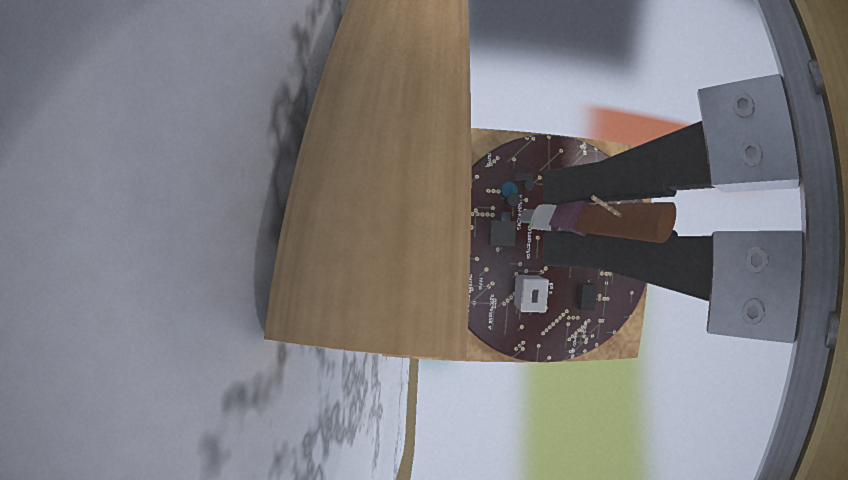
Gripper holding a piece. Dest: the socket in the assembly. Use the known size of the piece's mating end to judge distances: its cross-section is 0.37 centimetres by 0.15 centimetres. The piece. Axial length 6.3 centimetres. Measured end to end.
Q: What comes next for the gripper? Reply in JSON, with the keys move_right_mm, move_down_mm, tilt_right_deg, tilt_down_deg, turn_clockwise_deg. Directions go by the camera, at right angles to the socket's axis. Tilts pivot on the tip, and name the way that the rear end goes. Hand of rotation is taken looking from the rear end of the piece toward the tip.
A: {"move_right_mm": 4.4, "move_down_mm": 25.0, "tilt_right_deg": -8, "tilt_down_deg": -4, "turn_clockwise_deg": -23}
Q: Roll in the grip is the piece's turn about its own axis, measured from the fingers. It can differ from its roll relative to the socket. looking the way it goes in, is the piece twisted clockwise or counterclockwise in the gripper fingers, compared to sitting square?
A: clockwise
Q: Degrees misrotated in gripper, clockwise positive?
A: +25.7°
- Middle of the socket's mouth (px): [535, 295]
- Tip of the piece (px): [522, 216]
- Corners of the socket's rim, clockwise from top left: [532, 289], [538, 289], [537, 302], [531, 302]
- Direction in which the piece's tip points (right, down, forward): [-0.08, -0.07, 0.99]
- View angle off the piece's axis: 20.8 degrees
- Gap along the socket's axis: 0.3 mm
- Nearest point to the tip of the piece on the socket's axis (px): [535, 296]
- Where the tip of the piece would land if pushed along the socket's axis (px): [522, 216]
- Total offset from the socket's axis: 25.4 mm
